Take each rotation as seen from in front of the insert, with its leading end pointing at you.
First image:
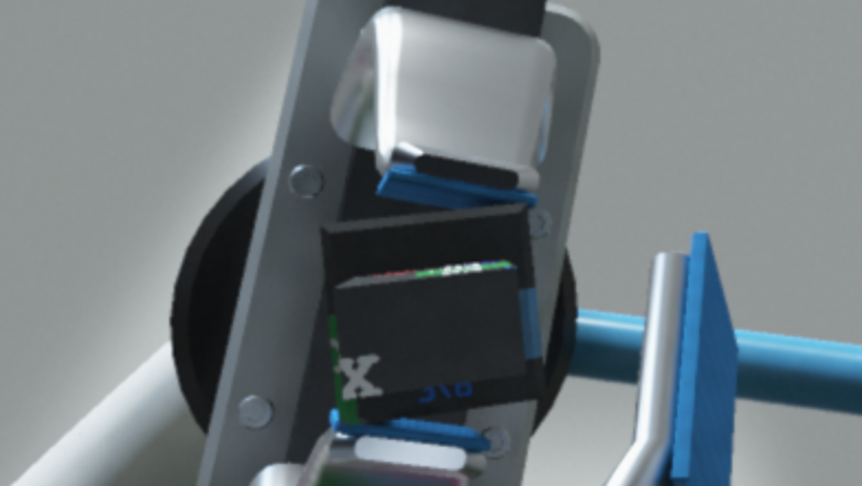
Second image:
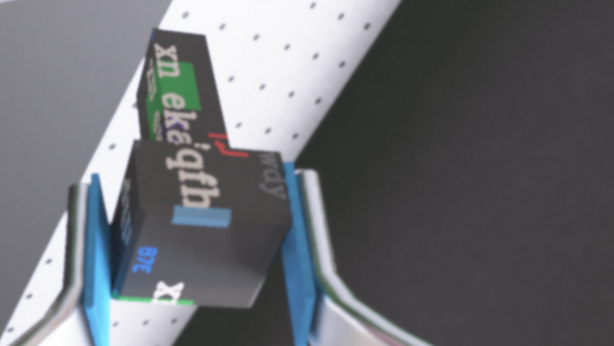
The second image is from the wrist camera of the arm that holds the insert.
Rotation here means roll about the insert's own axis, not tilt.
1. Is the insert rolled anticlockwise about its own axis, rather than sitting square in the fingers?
yes
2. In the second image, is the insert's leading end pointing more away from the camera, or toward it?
away
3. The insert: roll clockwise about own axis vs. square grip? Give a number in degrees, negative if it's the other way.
-16
